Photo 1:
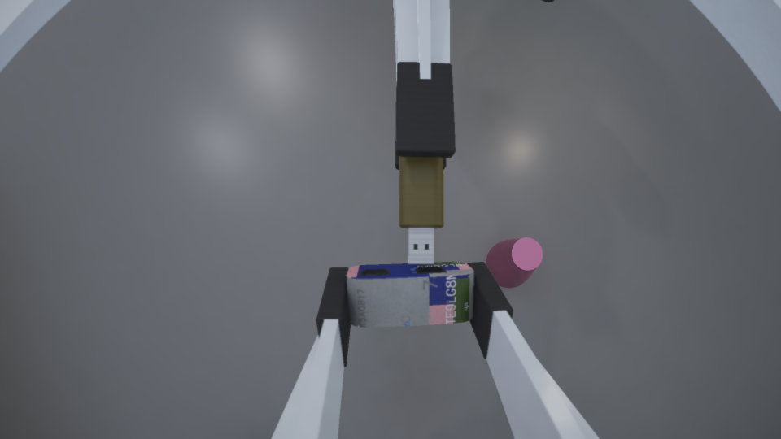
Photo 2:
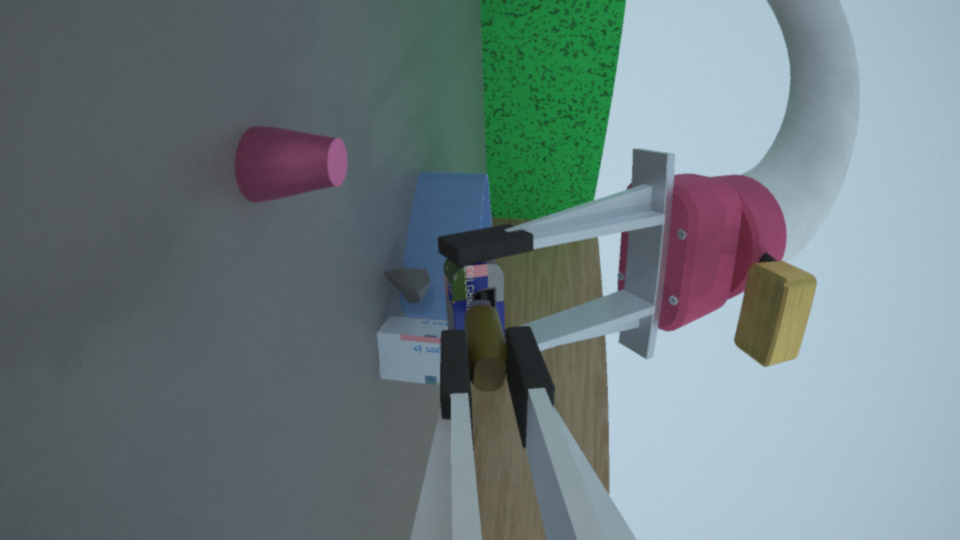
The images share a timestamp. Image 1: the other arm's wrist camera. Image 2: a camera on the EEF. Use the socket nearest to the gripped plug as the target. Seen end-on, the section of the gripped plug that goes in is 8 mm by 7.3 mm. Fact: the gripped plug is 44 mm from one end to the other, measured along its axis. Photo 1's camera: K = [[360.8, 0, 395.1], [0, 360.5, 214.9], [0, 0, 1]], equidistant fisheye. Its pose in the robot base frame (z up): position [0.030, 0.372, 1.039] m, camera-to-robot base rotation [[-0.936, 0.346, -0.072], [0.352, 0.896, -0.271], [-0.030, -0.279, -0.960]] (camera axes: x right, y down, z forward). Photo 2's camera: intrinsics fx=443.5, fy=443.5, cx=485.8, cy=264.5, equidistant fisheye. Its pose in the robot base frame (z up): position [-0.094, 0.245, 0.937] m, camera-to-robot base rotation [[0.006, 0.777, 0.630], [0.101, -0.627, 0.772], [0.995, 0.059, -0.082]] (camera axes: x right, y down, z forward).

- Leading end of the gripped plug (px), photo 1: (421, 264)
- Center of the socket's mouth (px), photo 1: (430, 270)
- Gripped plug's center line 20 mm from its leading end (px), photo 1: (421, 203)
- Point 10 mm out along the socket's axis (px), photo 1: (430, 239)
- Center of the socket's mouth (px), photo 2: (484, 300)
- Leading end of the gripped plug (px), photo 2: (478, 309)
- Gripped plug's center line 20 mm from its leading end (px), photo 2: (482, 334)
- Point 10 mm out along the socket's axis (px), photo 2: (492, 312)
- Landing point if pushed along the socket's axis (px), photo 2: (477, 308)
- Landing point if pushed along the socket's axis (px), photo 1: (421, 268)
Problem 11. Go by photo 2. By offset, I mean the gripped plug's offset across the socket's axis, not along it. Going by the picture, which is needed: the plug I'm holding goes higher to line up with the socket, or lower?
higher
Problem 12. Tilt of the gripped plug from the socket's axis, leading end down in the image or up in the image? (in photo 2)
Down
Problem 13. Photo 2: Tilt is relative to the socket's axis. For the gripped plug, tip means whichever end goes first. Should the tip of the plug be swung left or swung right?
It should be swung left.
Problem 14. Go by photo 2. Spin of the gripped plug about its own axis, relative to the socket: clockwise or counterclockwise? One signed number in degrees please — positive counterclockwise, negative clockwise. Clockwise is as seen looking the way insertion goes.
-7.6
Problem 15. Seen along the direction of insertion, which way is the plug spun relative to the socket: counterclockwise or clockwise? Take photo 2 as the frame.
It's spun clockwise.
